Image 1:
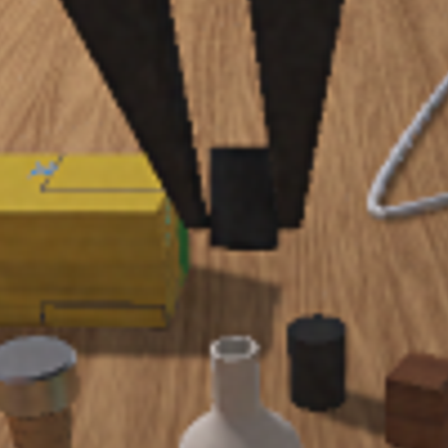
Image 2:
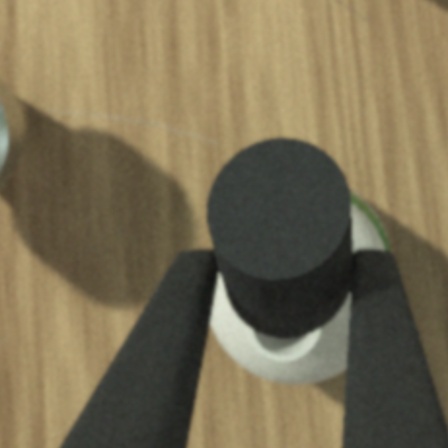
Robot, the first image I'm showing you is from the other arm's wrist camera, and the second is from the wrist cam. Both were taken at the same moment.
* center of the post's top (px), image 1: (234, 347)
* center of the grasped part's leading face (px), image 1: (243, 248)
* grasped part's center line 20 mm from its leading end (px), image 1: (245, 150)
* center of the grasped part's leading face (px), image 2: (289, 271)
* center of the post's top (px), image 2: (284, 321)
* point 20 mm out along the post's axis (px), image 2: (270, 357)
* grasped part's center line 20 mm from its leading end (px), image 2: (279, 206)
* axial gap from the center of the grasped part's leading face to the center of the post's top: 19 mm
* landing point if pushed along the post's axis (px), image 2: (299, 247)
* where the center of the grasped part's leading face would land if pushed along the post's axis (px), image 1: (247, 327)

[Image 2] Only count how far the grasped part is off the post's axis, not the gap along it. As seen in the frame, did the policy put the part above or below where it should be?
Above

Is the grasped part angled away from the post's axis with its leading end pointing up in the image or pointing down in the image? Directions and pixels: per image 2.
down

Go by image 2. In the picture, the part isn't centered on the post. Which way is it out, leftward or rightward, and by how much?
Rightward, 2 mm

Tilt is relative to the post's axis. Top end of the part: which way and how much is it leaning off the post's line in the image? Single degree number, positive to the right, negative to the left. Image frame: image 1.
4°

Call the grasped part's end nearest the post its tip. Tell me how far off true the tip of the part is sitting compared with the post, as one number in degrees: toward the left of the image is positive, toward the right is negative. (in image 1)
4°
